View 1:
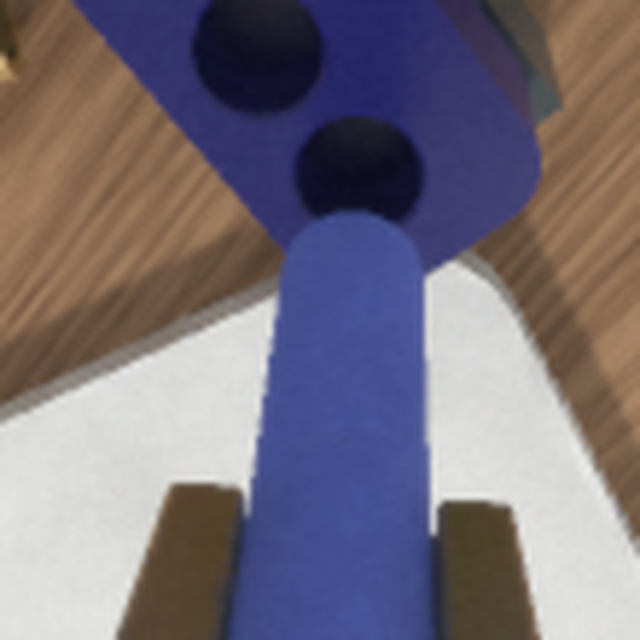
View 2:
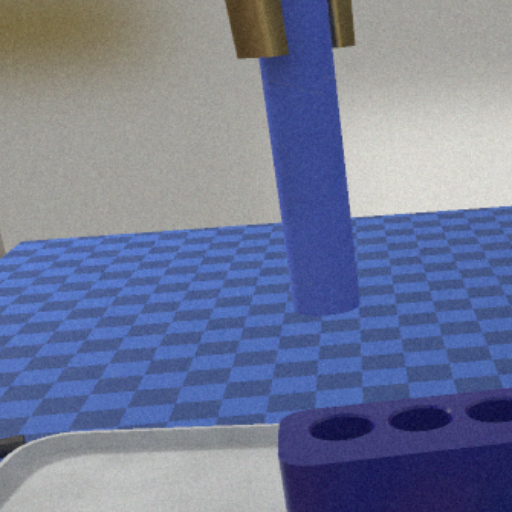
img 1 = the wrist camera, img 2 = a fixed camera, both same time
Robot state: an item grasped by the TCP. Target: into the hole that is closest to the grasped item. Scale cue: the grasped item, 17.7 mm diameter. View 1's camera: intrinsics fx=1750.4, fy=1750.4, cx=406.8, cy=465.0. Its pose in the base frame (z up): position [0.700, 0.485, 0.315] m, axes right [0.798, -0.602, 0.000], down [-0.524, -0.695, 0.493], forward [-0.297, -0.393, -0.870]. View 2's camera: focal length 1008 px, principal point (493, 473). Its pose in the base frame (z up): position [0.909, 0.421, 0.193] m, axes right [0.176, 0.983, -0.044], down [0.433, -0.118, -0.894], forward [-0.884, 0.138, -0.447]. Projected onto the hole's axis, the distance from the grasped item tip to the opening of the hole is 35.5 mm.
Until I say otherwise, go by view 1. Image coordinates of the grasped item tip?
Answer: (352, 278)
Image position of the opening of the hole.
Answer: (358, 178)
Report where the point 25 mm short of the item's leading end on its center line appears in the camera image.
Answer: (347, 368)
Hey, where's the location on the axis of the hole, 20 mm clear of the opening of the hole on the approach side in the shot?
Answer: (355, 231)
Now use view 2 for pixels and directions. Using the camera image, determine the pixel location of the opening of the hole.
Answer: (342, 426)
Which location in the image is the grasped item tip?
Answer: (327, 305)
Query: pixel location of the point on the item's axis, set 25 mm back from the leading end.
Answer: (315, 211)
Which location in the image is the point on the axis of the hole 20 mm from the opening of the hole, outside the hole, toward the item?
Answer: (334, 360)
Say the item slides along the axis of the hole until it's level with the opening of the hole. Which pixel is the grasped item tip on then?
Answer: (342, 426)
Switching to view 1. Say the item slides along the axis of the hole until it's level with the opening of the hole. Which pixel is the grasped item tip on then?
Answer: (359, 178)
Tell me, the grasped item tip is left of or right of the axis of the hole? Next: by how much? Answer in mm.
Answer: 0.1 mm right
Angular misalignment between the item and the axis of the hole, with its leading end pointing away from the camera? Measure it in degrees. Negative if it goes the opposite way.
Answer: 0
